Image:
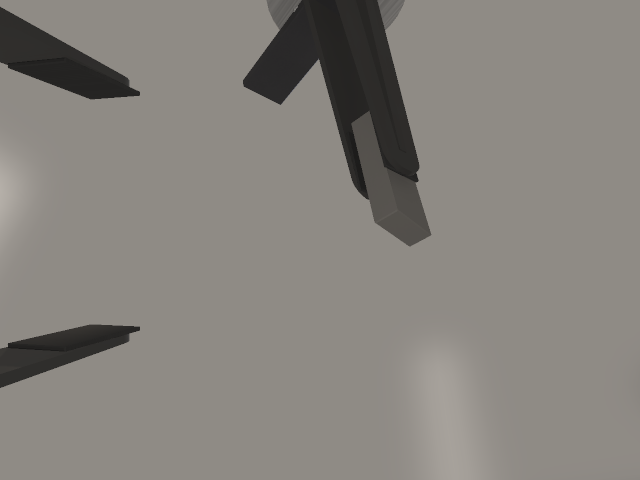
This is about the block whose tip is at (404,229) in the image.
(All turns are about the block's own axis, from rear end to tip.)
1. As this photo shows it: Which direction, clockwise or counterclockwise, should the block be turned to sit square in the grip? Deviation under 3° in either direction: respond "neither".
Counterclockwise

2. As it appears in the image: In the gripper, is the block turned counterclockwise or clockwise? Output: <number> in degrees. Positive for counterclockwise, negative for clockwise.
-13

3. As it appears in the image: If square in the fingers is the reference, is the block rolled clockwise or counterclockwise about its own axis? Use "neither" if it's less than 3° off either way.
Clockwise
